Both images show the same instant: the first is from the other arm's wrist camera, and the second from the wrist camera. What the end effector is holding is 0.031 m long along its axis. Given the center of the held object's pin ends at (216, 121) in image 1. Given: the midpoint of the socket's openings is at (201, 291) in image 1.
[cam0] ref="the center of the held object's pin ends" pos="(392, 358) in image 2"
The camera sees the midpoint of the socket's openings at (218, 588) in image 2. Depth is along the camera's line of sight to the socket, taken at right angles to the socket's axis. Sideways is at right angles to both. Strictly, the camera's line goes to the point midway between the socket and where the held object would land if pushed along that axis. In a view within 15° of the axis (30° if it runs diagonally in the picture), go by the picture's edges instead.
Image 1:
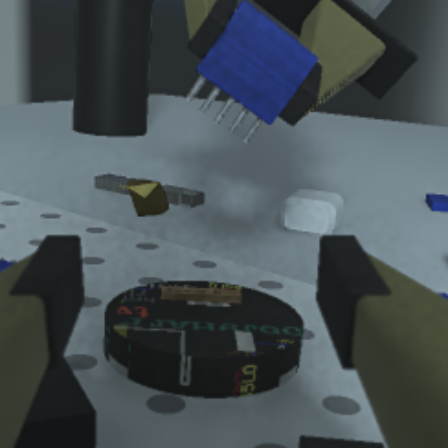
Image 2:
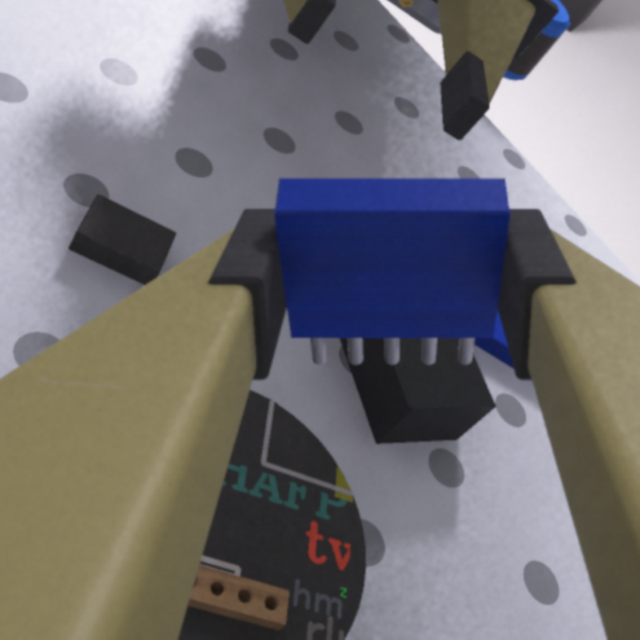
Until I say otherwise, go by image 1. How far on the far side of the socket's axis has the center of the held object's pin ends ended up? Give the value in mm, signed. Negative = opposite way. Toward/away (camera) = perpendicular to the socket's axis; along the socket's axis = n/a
-10.6
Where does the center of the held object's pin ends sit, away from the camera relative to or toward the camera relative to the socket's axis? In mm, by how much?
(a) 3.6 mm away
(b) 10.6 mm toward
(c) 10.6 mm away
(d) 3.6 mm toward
b
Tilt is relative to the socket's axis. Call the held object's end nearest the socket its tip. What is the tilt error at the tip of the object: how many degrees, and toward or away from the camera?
5° toward the camera
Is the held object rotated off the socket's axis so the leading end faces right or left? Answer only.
left
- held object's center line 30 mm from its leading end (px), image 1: (278, 32)
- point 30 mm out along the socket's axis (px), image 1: (208, 202)
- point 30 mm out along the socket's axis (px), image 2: (299, 510)
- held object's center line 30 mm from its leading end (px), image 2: (392, 199)
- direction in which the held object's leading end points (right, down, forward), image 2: [0.00, 0.68, 0.73]
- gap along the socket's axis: 56.5 mm
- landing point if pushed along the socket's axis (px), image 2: (226, 531)
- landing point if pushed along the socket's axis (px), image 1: (202, 302)
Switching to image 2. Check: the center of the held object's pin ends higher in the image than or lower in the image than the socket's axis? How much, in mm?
higher, 5.9 mm
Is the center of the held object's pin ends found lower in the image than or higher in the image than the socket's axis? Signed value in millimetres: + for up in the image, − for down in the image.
5.9
